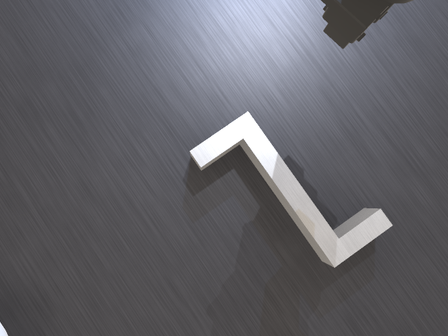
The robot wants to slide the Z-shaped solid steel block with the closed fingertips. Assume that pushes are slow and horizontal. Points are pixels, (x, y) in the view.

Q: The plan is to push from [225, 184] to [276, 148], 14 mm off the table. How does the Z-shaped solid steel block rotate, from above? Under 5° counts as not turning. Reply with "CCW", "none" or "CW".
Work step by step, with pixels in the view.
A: In the view, it goes mostly right.
The center of mass is at [286, 188].
The push's line passes above the center of mass.
Pushing right, above the center of mass, turns it clockwise.
Answer: CW
